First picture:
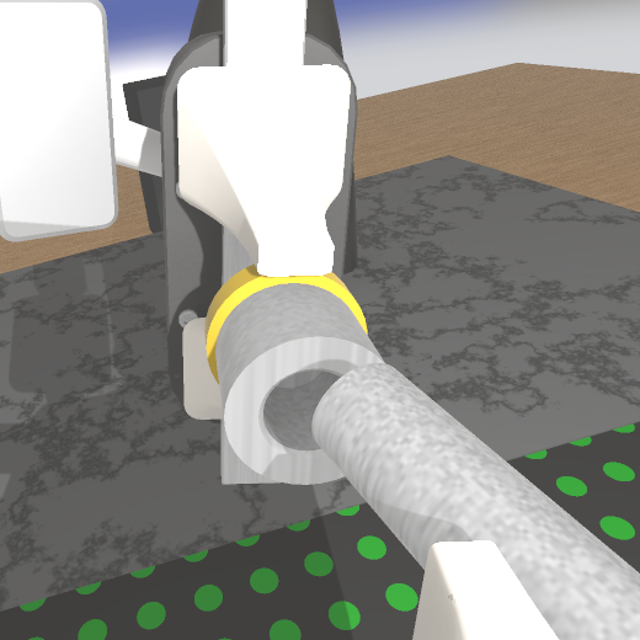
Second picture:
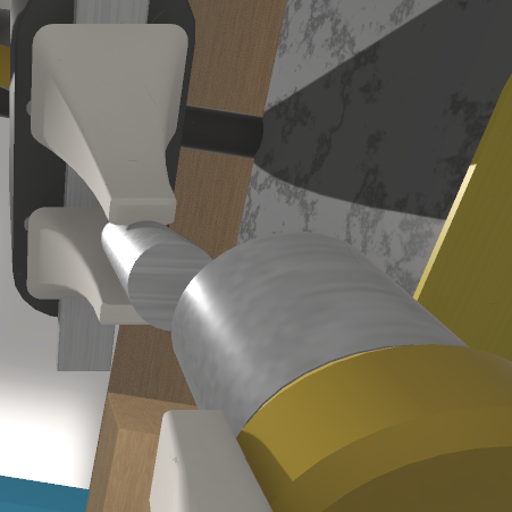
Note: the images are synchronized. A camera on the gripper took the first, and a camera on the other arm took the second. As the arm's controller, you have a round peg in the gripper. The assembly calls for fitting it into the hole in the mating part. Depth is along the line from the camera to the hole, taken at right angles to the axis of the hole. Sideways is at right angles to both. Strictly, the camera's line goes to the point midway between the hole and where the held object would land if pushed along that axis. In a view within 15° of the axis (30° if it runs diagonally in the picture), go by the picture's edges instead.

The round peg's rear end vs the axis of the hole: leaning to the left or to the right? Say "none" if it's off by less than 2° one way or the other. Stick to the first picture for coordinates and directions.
right
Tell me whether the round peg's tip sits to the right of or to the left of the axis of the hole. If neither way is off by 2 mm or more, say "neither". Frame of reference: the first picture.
right
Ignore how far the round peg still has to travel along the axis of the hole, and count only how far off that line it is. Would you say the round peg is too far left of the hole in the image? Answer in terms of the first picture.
No
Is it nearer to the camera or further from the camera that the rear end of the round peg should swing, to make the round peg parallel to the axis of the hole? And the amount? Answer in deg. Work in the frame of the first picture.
nearer, 14°
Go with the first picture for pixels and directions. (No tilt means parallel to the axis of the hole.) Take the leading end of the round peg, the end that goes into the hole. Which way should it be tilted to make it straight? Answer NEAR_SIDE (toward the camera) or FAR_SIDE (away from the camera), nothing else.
FAR_SIDE
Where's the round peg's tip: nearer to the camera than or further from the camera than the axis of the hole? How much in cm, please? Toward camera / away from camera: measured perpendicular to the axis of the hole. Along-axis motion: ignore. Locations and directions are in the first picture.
nearer, 0.70 cm
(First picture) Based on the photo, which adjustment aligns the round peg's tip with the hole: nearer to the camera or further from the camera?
further
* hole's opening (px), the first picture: (311, 414)
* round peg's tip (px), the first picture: (358, 408)
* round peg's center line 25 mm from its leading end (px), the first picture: (533, 583)
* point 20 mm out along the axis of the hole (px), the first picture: (349, 518)
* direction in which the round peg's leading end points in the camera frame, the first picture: [-0.38, -0.44, 0.82]
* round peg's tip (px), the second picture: (174, 286)
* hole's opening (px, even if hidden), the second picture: (275, 322)
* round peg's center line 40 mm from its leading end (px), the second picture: (134, 241)
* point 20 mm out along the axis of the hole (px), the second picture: (217, 239)
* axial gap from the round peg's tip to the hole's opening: 1.14 cm
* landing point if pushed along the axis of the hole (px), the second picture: (200, 339)
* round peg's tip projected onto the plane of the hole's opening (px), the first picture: (335, 361)
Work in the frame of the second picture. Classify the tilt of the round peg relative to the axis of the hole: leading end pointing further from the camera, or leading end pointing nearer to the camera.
nearer
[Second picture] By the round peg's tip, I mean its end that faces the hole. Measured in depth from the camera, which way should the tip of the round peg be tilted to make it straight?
Away from the camera
